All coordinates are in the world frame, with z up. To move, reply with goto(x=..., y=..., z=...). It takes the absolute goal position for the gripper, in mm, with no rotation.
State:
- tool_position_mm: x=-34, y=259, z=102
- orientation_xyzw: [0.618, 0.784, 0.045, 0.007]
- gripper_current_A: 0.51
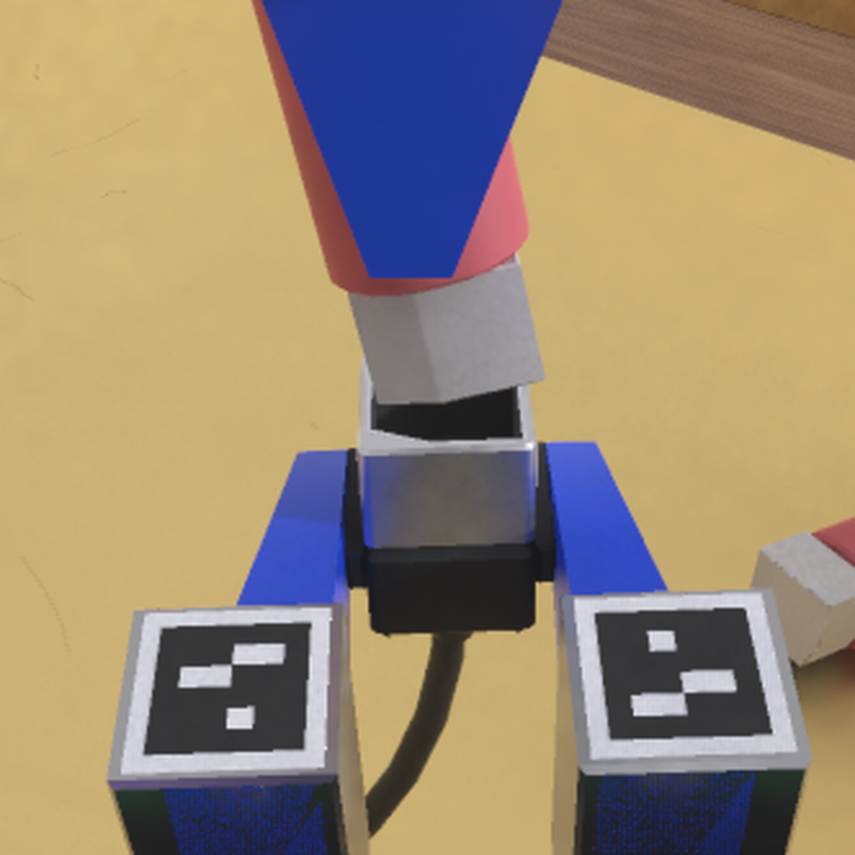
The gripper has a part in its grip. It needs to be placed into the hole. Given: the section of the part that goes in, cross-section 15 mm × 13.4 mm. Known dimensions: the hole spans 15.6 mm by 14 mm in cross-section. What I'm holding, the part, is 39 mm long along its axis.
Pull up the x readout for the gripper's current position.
-34 mm

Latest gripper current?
0.51 A
